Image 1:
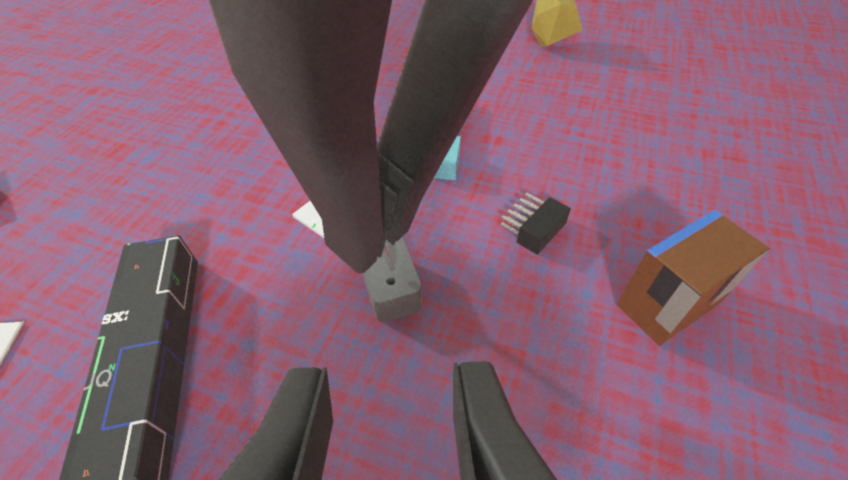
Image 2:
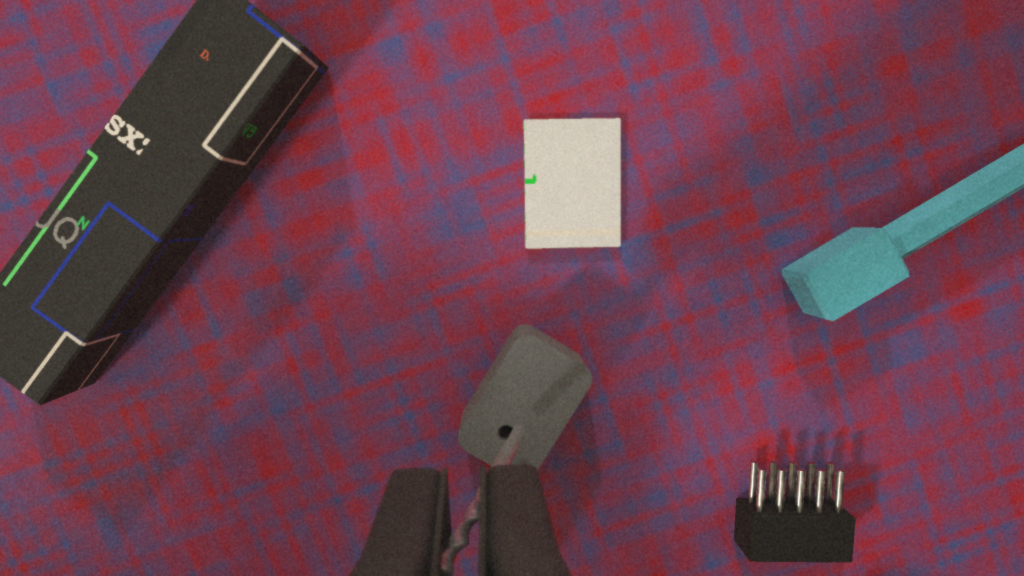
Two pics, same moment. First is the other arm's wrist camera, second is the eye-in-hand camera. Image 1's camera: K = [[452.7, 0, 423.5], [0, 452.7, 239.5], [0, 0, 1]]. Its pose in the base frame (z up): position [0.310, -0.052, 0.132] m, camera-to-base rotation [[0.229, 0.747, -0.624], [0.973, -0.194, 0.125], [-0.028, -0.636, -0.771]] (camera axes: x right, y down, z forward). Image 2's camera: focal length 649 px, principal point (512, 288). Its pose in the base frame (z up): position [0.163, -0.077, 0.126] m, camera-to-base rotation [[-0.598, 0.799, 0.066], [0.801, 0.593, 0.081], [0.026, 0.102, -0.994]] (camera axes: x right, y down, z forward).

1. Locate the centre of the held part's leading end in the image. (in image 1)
(391, 267)
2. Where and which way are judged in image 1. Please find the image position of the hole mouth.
(391, 281)
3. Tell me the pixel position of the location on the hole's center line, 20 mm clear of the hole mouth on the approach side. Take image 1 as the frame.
(386, 251)
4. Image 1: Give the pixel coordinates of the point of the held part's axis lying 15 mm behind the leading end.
(384, 252)
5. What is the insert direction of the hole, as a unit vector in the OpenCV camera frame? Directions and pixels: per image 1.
[0.03, 0.64, 0.77]
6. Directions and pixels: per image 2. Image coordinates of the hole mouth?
(506, 433)
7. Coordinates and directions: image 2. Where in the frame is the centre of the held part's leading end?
(519, 431)
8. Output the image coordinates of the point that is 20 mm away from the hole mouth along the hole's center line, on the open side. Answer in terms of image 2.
(507, 464)
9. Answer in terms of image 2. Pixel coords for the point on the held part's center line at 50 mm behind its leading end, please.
(450, 557)
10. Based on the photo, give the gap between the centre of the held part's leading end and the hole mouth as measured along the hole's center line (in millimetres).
4.8 mm
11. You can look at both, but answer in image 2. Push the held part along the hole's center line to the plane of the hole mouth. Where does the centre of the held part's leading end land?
(519, 424)
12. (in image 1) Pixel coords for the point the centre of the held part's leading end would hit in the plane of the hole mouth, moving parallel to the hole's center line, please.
(392, 273)
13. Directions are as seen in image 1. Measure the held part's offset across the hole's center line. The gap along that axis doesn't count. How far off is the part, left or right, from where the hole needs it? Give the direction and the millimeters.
1.0 mm right
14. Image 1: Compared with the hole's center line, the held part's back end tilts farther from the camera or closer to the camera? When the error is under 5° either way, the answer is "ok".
closer
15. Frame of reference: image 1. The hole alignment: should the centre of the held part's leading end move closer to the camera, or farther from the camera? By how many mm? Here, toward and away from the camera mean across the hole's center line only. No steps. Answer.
closer, 3.5 mm
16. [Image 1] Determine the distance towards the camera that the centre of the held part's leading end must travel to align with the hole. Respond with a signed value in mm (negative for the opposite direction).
3.5
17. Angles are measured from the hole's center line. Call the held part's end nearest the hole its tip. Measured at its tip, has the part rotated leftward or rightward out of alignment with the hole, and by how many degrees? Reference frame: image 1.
Rightward, 8°
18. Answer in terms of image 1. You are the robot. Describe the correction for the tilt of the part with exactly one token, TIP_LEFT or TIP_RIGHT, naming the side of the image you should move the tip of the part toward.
TIP_LEFT
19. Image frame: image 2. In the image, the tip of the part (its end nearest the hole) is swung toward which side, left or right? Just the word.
right
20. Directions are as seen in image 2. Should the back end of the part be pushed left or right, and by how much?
Right, 15°
